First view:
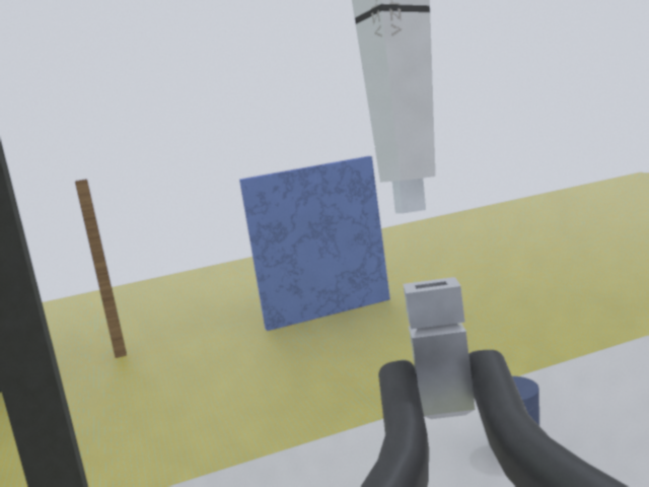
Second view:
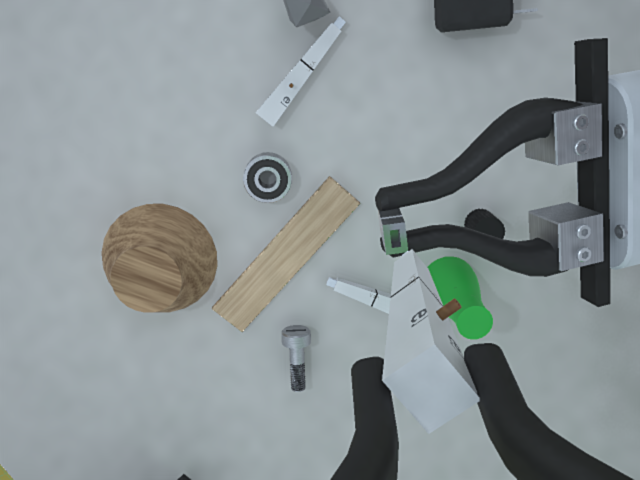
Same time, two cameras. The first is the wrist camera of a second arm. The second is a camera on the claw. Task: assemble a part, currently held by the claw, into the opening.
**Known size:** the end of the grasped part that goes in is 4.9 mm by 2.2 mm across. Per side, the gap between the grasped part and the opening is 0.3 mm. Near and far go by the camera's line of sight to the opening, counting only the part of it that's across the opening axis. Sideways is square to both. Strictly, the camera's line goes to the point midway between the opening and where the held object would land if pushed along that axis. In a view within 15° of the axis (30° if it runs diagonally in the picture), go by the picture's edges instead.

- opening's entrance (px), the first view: (431, 285)
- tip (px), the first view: (410, 211)
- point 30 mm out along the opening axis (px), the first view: (409, 111)
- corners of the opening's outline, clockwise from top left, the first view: (414, 285), (445, 281), (448, 284), (416, 289)
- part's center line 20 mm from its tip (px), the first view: (399, 90)
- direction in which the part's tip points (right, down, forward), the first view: [0.11, 0.99, 0.10]
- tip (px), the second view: (410, 259)
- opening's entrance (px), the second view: (395, 238)
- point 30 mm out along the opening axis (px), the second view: (407, 274)
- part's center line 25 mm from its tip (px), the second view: (415, 291)
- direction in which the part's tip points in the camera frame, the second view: [0.09, -0.28, 0.96]
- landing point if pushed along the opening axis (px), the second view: (404, 244)
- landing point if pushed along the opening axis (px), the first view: (420, 290)

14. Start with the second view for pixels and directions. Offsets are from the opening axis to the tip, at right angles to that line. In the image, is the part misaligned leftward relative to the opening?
No

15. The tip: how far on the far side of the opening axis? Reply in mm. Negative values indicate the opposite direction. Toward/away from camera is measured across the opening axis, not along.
3

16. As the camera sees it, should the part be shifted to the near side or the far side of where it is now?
the near side

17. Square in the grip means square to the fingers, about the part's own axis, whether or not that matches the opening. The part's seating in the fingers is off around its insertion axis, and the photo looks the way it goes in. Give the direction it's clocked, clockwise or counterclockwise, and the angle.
counterclockwise, 31°

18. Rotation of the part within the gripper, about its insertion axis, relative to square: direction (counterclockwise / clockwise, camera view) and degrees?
counterclockwise, 31°

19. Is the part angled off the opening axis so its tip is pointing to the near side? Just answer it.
no

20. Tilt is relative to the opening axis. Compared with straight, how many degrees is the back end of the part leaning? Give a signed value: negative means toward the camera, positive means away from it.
-3°

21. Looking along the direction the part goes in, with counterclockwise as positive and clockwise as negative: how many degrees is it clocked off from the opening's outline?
32°

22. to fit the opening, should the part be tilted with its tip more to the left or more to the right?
left

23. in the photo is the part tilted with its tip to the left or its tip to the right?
right

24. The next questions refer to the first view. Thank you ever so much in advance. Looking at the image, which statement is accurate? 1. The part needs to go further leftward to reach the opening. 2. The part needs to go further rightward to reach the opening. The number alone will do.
2

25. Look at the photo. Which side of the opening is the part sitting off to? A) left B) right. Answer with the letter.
A

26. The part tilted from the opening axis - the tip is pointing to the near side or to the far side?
near side

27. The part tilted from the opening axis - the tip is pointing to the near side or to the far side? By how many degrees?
near side, 4 degrees
